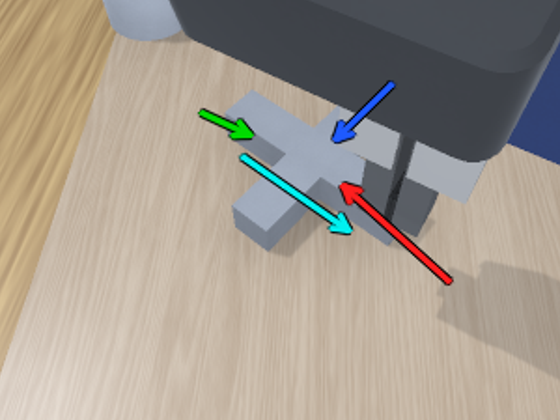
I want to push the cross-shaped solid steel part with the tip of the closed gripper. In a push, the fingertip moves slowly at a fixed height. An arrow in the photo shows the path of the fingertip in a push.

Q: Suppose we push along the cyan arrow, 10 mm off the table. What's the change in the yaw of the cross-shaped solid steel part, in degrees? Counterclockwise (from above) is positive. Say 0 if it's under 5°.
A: 44

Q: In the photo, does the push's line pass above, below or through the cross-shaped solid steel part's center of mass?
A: Below it
